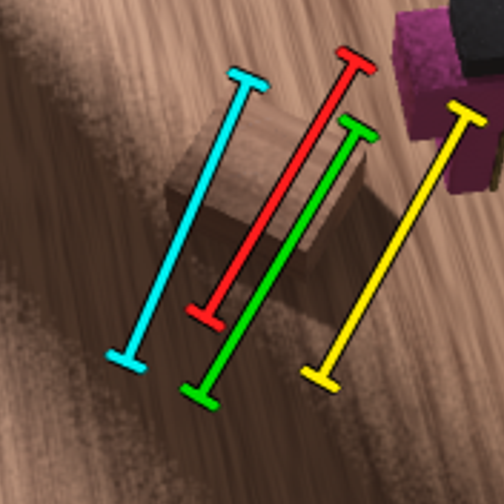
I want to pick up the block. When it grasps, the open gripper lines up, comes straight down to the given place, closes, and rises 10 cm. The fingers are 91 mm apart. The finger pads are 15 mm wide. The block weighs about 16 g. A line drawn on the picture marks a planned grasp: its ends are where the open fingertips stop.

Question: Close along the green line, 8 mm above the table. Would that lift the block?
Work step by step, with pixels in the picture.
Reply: Open fingertips: [199, 397] and [358, 128]
Way in: clear.
The fingers overlap it by 10 mm from their tips.
Width at the pads: 36 mm
Once gripped, the pads press on it about 5° from head-on.
Weight: about 16 g
Center of mass: [266, 183], 16 mm horizontally from the middle of where it's gripped
The pads can hold that.
Answer: Yes.
